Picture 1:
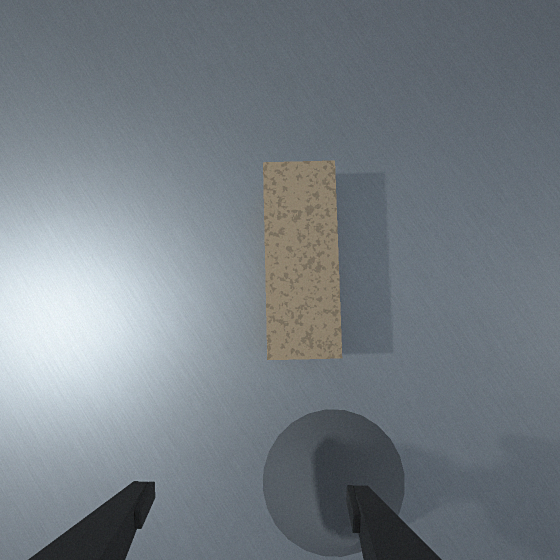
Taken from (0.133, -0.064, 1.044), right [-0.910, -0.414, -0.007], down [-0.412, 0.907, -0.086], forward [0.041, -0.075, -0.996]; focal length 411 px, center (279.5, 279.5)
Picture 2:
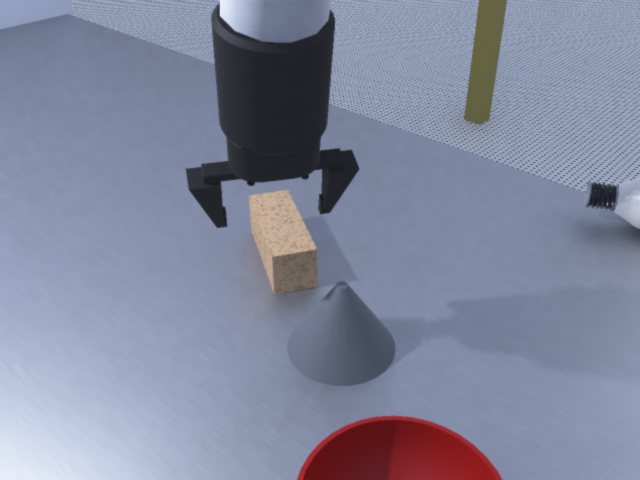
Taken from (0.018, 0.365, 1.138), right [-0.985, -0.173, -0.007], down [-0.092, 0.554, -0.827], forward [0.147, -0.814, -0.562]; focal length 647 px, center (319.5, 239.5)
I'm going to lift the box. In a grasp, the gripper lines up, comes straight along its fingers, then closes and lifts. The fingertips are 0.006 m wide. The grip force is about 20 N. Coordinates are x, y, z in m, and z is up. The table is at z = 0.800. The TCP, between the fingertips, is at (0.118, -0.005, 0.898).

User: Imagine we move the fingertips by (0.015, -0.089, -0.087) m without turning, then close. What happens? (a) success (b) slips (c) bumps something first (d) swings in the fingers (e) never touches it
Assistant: a

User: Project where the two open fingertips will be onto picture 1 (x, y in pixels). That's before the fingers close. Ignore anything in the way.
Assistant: (246, 266) and (360, 267)

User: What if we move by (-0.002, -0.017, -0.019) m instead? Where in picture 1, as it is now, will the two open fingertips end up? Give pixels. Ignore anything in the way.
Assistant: (193, 429) and (360, 432)

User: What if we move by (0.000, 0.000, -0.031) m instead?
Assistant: (178, 457) and (334, 460)

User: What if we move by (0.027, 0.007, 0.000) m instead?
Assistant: (74, 474) and (264, 478)
